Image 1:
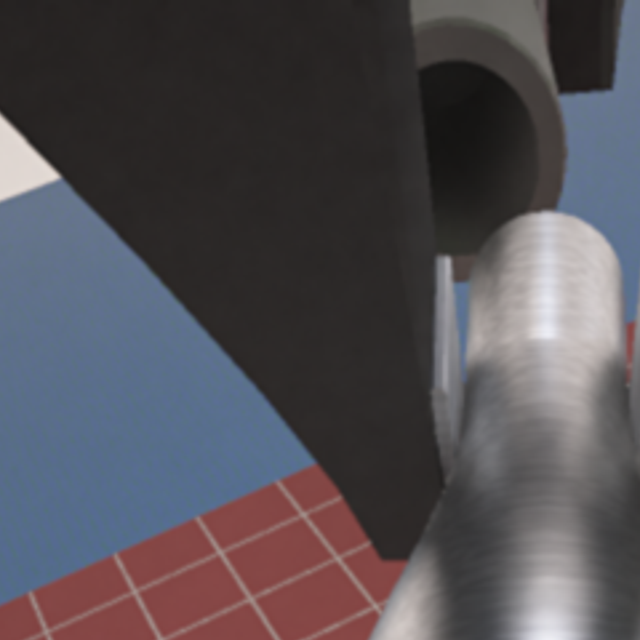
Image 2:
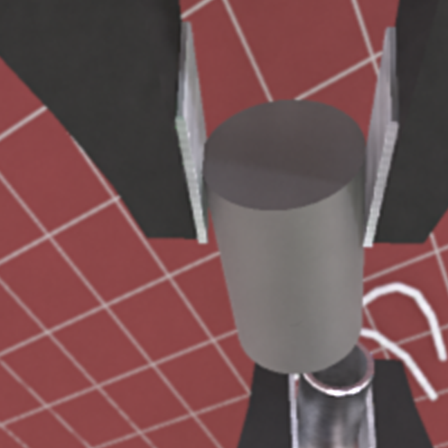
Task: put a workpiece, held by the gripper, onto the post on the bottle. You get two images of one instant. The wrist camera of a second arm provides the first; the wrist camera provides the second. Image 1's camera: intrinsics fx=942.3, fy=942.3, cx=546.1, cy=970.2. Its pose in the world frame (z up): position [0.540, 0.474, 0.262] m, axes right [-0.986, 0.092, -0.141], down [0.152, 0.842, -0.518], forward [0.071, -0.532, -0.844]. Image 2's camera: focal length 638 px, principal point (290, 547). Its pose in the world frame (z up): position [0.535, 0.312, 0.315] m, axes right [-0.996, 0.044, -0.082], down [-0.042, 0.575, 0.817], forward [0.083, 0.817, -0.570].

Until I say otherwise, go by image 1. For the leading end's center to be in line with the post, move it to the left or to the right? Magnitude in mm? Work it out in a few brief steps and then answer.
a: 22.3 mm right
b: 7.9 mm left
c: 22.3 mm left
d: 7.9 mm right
Leading end at (456, 166), post at (546, 296)
Gap along the axis ≈ 12.0 mm
Pushed straight on, it lands at (451, 260)
Its miss has a component of 95.7 px to the left
Scale that way ≈ 12.19 px/mm
Offset = 95.7 / 12.19 = 7.9 mm
Answer: d
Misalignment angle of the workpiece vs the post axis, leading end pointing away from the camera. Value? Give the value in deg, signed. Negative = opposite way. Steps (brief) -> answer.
Leading end at (456, 166)
20 mm back along its center line: (433, 35)
If it were straight, that would be at (464, 30)
The difference has a component of 6.1 px further from the camera
At about 13.79 px/mm, that's 6.1 / 13.79 = 0.4 mm
Its back end leans asin(0.4 / 20) = 1° that way, so its leading end points nearer to the camera
Answer: -1
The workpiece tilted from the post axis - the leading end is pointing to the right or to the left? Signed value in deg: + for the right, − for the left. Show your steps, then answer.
Leading end at (456, 166)
20 mm back along its center line: (433, 35)
If it were straight, that would be at (464, 30)
The difference has a component of 30.9 px to the left
At about 10.84 px/mm, that's 30.9 / 10.84 = 2.9 mm
Its back end leans asin(2.9 / 20) = 8° that way, so its leading end points to the right
Answer: 8
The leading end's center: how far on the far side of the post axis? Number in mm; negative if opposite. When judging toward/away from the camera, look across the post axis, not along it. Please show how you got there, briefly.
Image 1: leading end at (456, 166), post at (546, 296)
Image 2: leading end at (299, 325), post at (337, 362)
Let g be the gap along the axis, d the offset away from image 1's camera, and s the offset to the right in image 1
s ≈ -7.8 mm
In image 1 it looks 9.0 mm out along the axis: 0.55 g - 0.83 d - 0.06 s = 9.0
In image 2 it looks 4.4 mm out along the axis: 0.65 g + 0.72 d + 0.22 s = 4.4
Solving: g = 12.0 mm, d = -2.3 mm
Answer: -2.3
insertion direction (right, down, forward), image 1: [0.00, 0.93, -0.36]
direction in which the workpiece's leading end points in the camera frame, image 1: [0.14, 0.92, -0.36]
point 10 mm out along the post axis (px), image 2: (345, 320)
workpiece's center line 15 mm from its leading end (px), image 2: (291, 243)
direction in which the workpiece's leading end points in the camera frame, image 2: [0.09, 0.41, 0.91]
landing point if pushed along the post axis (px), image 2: (294, 376)
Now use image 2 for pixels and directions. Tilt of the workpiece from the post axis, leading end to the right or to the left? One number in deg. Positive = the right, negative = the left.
8
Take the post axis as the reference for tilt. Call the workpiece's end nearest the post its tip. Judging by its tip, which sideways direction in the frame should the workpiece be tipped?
Left
